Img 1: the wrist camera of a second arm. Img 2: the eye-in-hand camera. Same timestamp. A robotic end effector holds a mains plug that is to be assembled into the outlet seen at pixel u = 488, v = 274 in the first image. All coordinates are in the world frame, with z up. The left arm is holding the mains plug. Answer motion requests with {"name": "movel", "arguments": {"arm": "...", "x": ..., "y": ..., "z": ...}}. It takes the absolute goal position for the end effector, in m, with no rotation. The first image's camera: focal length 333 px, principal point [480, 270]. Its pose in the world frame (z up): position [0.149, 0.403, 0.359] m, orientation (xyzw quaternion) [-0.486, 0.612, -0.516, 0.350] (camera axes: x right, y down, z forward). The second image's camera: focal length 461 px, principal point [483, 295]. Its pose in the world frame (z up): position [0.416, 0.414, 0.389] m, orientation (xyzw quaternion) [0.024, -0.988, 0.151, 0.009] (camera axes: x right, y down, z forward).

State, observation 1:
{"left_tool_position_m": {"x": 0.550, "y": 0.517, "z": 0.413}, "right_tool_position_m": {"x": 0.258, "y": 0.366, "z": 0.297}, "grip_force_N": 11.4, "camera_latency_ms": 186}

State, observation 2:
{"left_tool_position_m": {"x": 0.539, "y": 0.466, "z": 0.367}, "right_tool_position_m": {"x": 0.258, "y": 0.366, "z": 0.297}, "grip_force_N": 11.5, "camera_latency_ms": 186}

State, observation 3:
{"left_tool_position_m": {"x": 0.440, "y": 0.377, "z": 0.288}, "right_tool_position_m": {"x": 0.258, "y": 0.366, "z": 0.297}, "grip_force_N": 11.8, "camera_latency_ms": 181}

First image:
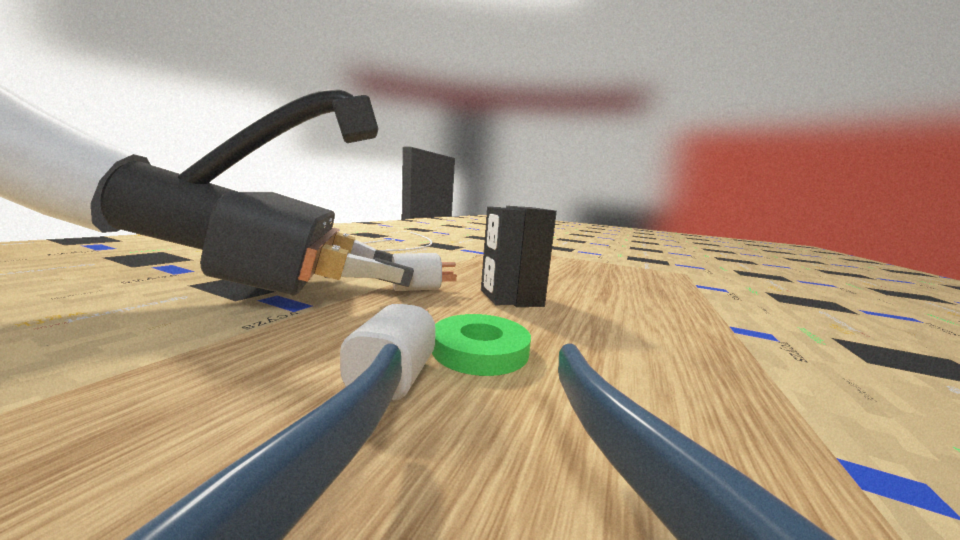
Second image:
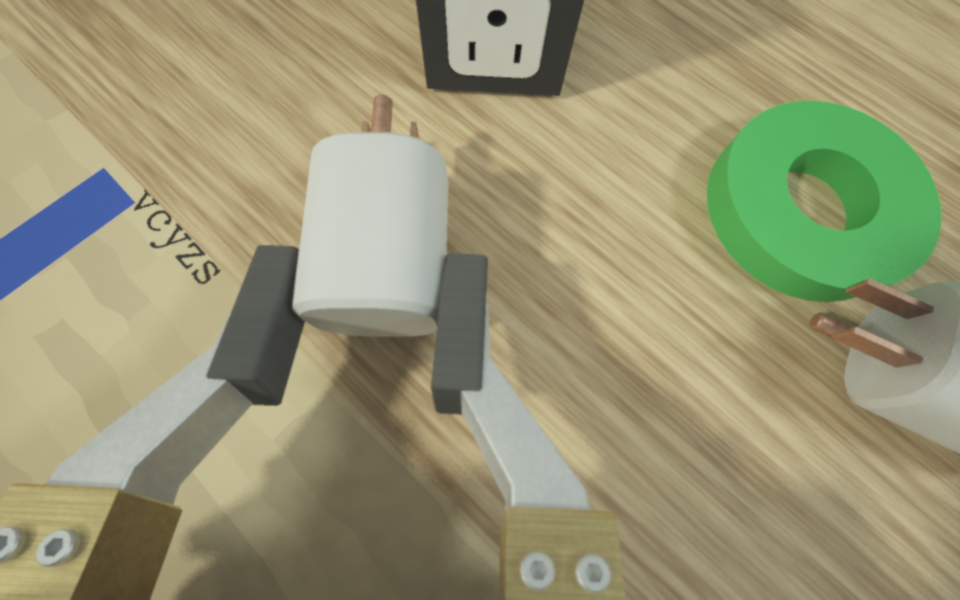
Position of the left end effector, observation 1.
{"x": 0.550, "y": 0.517, "z": 0.413}

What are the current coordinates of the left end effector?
{"x": 0.440, "y": 0.377, "z": 0.288}

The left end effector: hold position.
{"name": "movel", "arguments": {"arm": "left", "x": 0.440, "y": 0.377, "z": 0.288}}
